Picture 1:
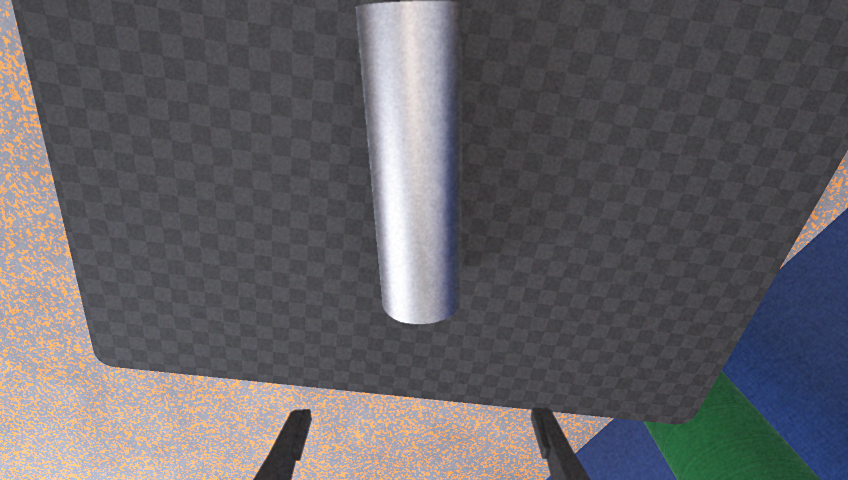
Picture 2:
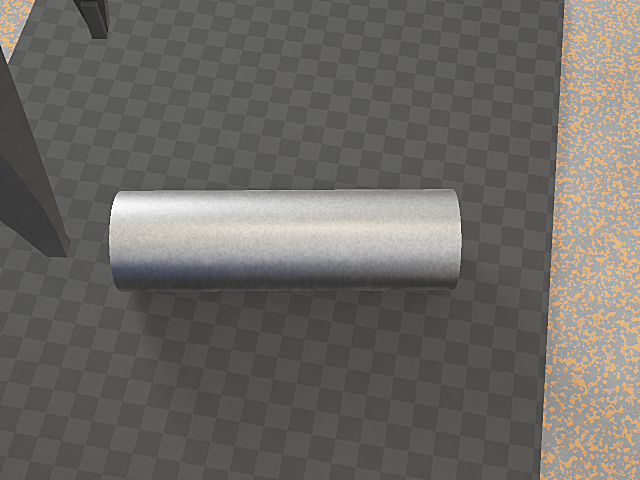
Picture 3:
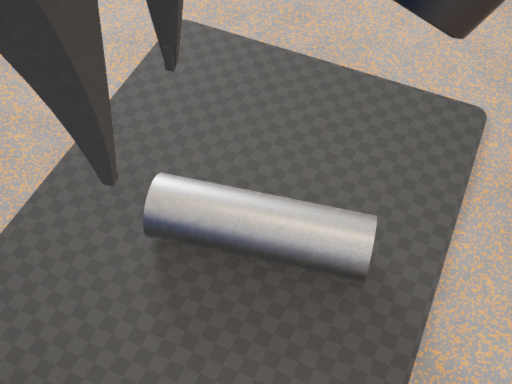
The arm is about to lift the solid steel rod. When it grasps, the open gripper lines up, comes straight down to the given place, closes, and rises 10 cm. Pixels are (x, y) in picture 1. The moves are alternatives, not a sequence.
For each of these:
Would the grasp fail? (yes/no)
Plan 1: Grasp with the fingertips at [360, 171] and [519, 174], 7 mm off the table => no
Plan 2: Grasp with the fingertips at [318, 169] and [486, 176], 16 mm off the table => no
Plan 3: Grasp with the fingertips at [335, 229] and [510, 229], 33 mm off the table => yes
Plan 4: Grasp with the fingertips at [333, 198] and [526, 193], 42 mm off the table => yes
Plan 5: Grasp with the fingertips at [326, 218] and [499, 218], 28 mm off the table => yes
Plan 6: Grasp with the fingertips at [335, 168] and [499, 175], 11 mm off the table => no
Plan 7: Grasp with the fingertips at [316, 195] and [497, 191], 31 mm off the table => yes
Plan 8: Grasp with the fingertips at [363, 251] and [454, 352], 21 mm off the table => yes
